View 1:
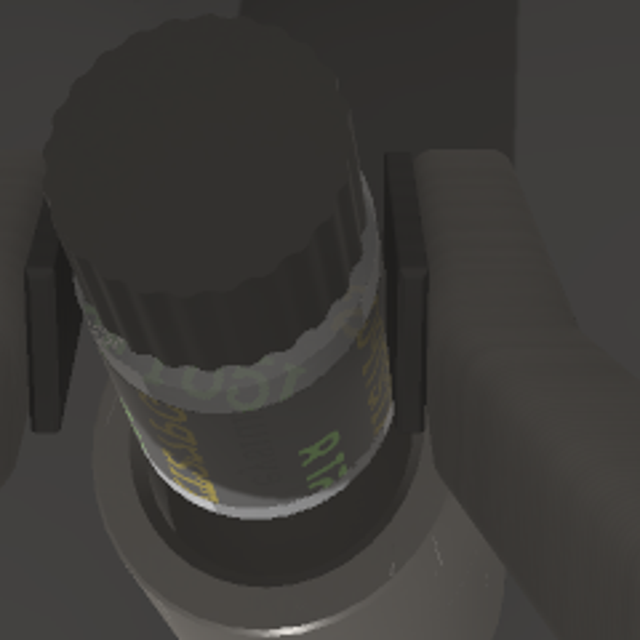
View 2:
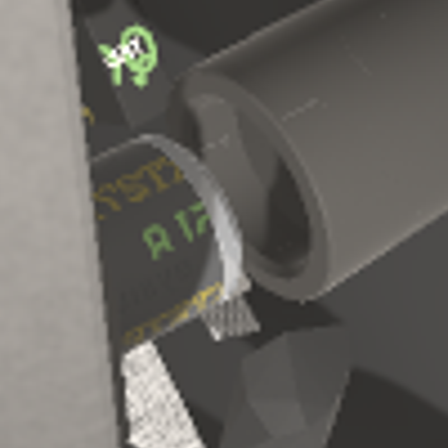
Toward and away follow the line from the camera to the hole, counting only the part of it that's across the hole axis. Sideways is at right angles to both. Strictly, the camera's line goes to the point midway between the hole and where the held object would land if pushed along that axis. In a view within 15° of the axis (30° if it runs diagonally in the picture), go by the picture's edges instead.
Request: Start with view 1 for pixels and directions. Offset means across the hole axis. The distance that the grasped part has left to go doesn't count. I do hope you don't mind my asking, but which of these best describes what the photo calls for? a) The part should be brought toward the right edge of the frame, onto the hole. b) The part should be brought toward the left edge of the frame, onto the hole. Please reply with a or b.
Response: b
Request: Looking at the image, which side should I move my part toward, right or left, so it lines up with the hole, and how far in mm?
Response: Left, 0.8 mm
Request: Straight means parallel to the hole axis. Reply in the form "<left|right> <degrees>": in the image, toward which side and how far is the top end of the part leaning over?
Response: right 3.7
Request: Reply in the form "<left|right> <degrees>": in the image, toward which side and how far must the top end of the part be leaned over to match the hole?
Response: left 3.7
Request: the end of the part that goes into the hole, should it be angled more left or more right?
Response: right
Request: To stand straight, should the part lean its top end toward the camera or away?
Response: away
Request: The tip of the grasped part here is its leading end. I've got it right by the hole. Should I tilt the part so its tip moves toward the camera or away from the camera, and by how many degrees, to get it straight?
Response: Tip toward the camera, 2.1°
